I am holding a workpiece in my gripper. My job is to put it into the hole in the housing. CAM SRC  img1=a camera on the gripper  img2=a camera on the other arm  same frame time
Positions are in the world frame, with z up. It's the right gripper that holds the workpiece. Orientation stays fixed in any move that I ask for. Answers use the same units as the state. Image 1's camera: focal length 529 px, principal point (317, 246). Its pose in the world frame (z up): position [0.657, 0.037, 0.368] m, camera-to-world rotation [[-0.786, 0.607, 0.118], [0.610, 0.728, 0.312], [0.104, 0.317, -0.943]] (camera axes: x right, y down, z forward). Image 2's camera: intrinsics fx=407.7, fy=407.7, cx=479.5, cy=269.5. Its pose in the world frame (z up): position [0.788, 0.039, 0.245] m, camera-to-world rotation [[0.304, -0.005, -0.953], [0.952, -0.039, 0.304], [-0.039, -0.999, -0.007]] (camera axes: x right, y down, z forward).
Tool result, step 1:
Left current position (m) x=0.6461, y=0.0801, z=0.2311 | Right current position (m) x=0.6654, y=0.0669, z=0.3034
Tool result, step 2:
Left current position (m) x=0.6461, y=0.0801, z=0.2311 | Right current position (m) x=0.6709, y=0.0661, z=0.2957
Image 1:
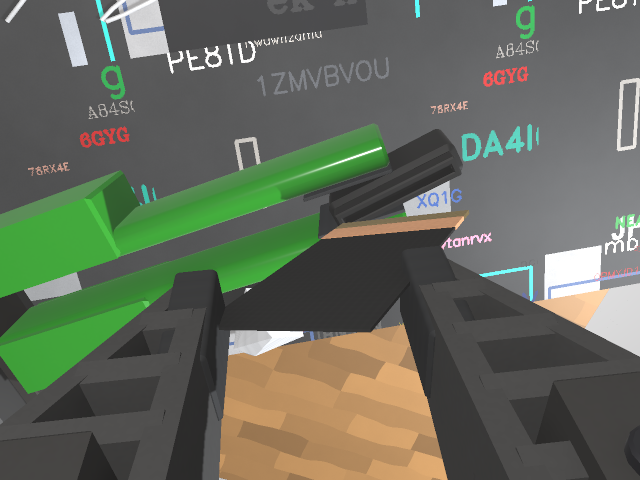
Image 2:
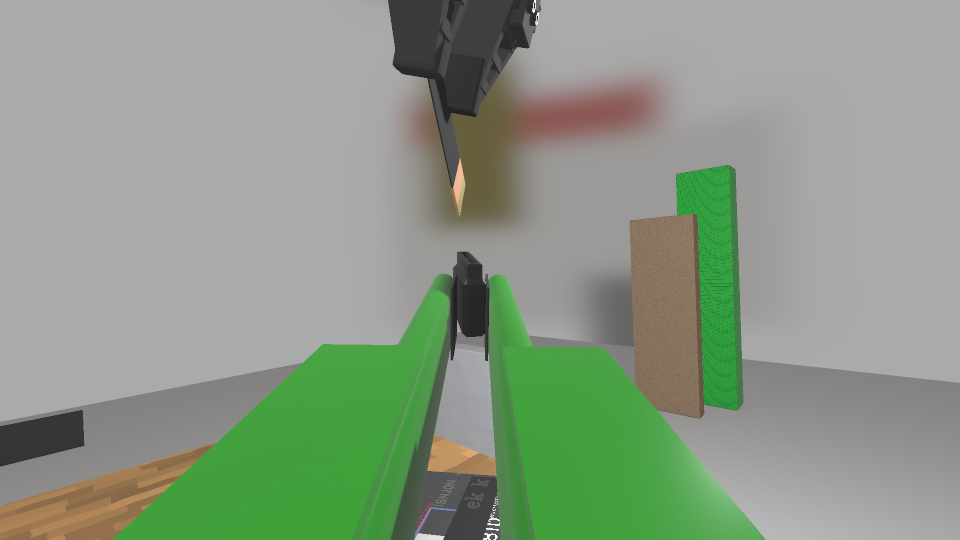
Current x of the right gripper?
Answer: 0.6709
